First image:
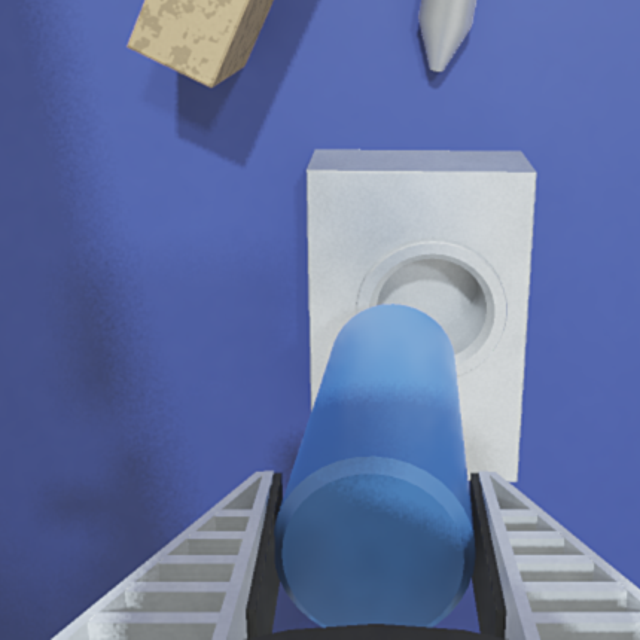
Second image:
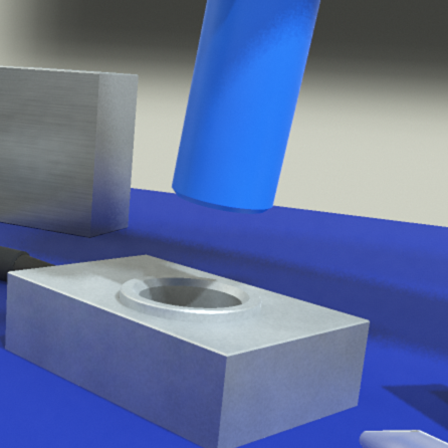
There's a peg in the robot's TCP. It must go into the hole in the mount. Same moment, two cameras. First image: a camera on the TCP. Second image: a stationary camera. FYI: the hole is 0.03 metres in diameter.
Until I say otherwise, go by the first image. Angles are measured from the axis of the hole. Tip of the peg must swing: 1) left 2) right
1

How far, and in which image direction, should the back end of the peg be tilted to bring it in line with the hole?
2° to the right

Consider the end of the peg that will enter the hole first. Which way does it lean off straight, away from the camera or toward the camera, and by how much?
Away from the camera, 6°

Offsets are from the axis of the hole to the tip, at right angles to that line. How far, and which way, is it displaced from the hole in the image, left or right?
10.6 mm left
